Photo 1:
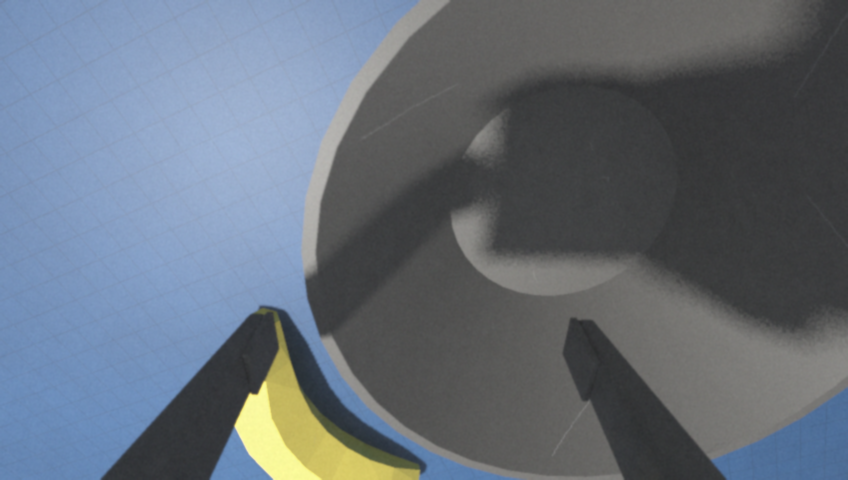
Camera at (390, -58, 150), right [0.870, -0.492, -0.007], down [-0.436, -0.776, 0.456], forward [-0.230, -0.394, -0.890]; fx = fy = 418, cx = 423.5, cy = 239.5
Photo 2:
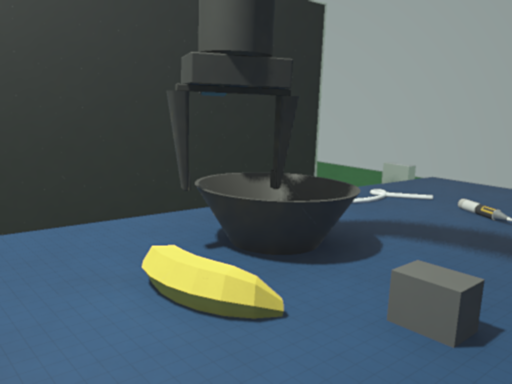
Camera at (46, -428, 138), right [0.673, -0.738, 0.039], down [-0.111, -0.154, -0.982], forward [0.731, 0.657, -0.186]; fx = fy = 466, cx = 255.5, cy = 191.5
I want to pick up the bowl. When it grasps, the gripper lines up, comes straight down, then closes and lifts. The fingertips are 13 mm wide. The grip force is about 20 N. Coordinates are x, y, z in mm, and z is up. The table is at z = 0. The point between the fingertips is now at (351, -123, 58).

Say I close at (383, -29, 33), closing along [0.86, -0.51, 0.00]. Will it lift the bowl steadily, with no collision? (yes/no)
no
